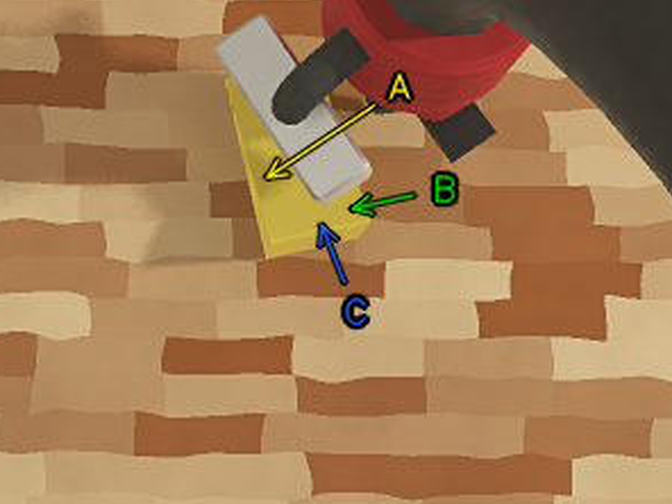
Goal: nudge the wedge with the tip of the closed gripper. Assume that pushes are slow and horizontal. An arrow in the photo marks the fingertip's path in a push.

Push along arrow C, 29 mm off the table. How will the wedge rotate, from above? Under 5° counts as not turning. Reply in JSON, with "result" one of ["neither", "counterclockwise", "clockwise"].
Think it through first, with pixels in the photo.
The push goes from (344, 282) to (321, 225).
In the photo, it goes mostly up.
The center of mass is at (299, 178). Projected to the push's height, it's at (301, 173).
The push's line passes through the center of mass.
Pushing up, through the center of mass, slides it with almost no turn.
Answer: {"result": "neither"}
